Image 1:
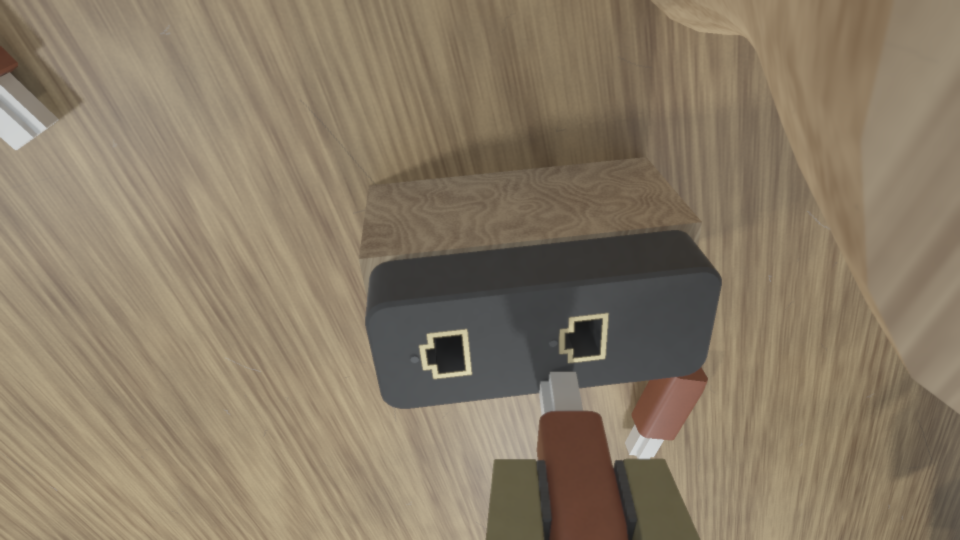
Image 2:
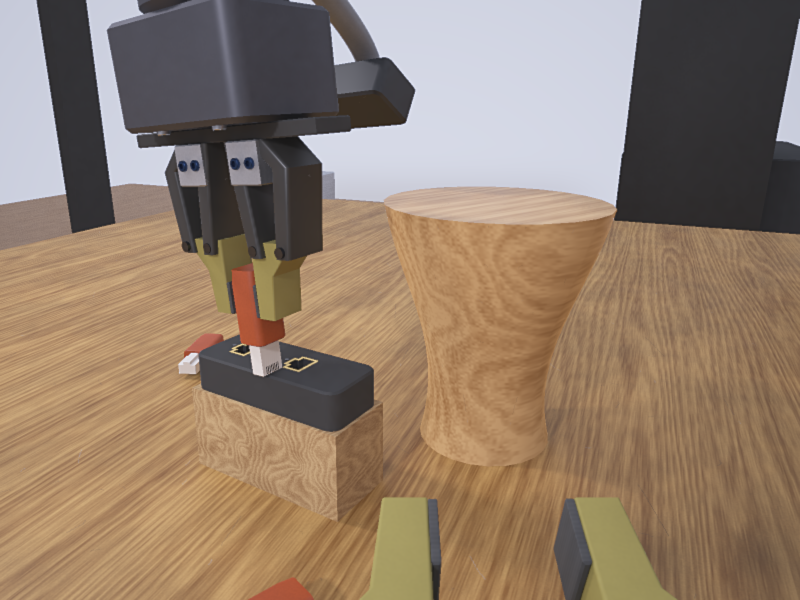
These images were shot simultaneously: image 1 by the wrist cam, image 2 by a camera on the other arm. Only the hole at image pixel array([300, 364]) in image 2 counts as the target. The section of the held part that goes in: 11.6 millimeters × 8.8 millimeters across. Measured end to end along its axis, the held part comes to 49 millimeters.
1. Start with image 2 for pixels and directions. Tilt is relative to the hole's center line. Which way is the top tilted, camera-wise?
Away from the camera.
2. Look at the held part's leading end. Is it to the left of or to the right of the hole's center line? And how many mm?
Left, 15 mm
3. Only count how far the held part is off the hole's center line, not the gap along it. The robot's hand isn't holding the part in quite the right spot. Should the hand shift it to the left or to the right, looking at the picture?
It should shift it to the right.
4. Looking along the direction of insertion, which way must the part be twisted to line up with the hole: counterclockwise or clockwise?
counterclockwise
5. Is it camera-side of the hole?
Yes.
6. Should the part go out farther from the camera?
Yes
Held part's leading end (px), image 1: [560, 387]
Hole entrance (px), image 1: [587, 338]
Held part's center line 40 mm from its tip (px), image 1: [583, 530]
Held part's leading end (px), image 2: [268, 371]
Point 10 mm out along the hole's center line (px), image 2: [300, 344]
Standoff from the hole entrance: 1 mm
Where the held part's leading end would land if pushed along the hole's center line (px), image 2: [268, 372]
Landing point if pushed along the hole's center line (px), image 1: [560, 386]
